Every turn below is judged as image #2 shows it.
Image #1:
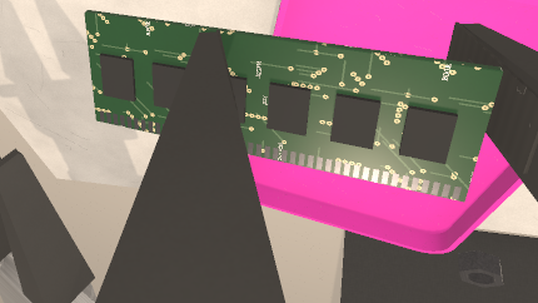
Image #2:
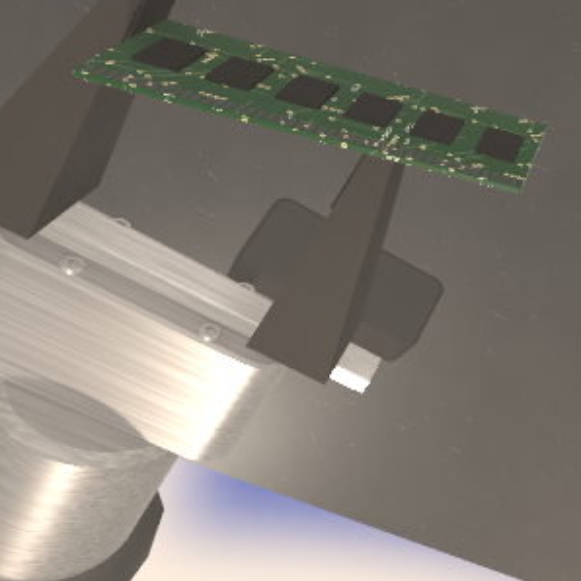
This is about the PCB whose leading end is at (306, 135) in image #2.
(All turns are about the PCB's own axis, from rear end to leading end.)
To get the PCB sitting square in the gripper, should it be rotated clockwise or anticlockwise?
Clockwise
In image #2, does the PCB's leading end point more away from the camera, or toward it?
Toward
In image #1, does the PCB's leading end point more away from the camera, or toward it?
Away
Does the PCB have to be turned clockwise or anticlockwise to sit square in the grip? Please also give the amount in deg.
Clockwise, 21 degrees
